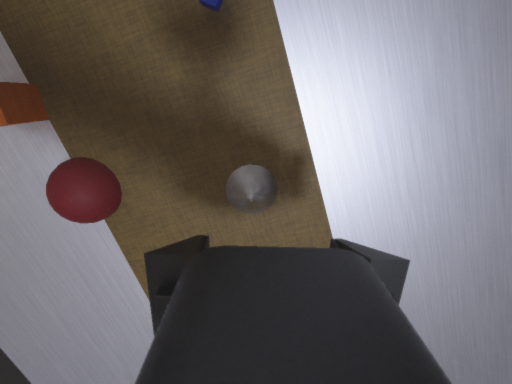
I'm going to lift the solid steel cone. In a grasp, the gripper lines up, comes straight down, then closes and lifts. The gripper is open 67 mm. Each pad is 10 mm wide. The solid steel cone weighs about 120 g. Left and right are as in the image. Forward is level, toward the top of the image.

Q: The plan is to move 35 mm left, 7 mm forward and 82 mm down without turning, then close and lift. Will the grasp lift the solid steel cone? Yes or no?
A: No

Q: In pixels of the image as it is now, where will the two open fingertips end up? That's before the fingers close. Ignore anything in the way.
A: (182, 185) and (263, 187)

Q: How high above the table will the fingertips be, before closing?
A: 18 mm
